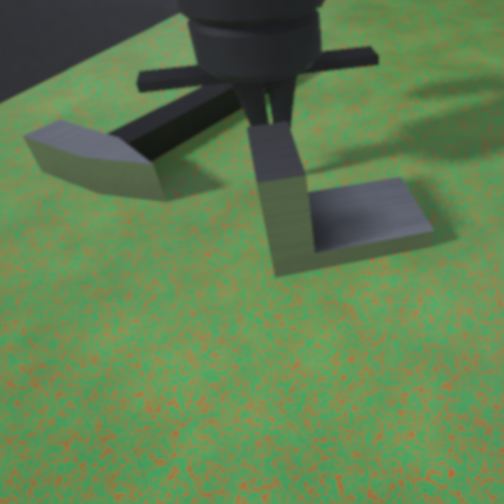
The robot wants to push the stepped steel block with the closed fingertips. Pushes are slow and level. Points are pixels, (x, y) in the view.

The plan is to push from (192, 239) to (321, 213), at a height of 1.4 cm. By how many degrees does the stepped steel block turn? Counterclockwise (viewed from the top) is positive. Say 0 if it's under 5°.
0
